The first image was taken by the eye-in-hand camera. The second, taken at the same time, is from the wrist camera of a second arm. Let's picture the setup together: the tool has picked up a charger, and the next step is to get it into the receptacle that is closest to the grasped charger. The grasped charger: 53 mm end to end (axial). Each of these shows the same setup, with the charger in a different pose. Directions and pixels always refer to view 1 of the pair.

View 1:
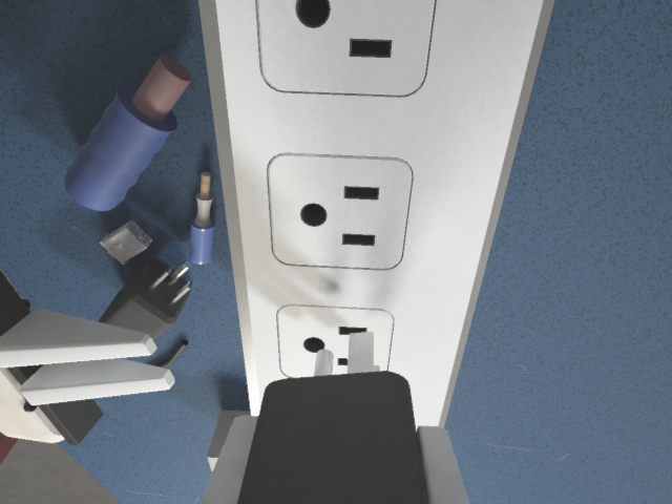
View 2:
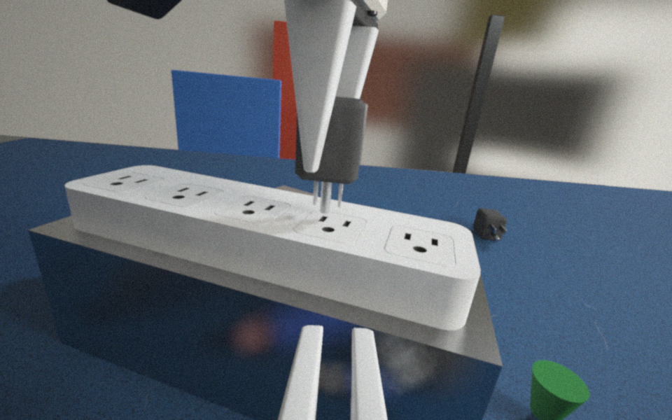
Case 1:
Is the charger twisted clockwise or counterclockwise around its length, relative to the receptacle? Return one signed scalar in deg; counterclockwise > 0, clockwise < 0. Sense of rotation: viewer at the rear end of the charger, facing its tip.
12

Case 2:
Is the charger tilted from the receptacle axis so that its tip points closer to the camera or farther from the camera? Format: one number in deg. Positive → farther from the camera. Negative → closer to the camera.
0

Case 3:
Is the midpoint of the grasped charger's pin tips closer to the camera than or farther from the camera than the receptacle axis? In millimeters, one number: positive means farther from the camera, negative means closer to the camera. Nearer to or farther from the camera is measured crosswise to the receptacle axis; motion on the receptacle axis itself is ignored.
-5.0

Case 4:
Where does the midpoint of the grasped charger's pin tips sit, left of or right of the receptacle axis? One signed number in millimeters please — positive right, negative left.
3.5
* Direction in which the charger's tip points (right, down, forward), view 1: [0.06, -0.55, 0.83]

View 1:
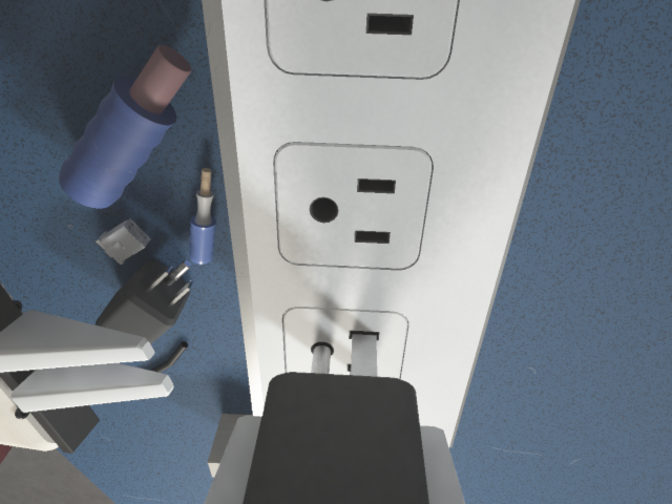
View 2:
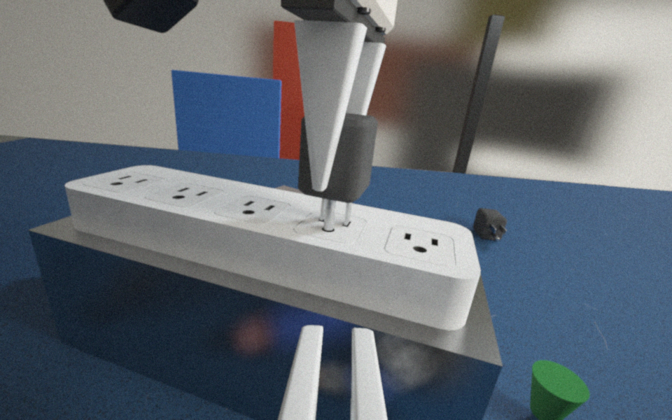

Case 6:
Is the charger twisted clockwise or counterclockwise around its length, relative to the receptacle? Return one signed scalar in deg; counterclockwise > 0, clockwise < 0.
0

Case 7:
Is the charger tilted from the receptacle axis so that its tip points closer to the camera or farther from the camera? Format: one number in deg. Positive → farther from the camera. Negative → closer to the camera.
0

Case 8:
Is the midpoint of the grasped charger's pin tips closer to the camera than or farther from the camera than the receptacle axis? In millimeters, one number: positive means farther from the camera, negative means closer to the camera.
0.0

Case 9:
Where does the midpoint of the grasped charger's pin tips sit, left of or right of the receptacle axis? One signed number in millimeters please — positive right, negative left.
0.0
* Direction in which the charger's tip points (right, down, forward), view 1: [0.05, -0.56, 0.83]
